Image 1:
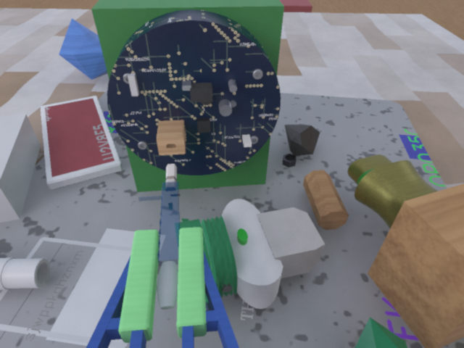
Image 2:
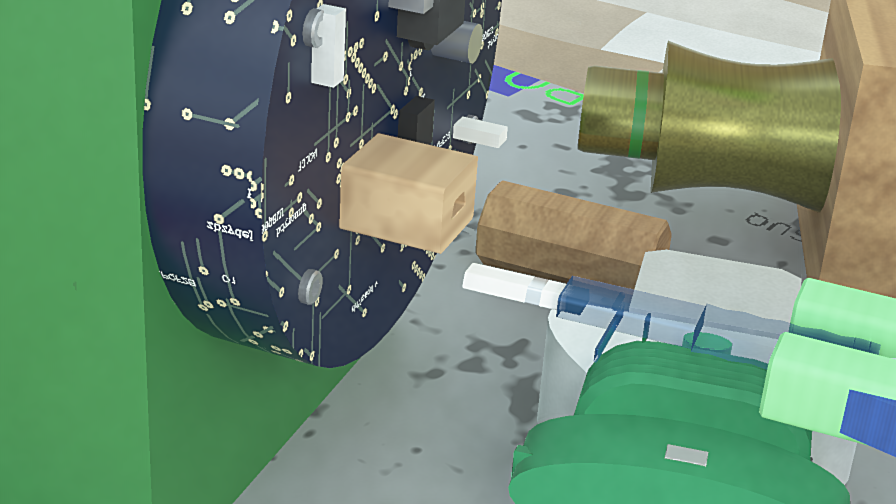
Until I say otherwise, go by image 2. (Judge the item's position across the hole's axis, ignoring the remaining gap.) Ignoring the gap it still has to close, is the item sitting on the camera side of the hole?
No
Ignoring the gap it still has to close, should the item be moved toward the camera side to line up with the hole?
Yes
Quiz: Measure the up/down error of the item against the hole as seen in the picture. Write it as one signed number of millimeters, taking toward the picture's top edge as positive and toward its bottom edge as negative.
-9.2 mm
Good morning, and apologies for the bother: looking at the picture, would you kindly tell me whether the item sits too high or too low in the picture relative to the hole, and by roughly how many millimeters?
Too low, by 9.2 mm
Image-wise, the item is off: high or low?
Low
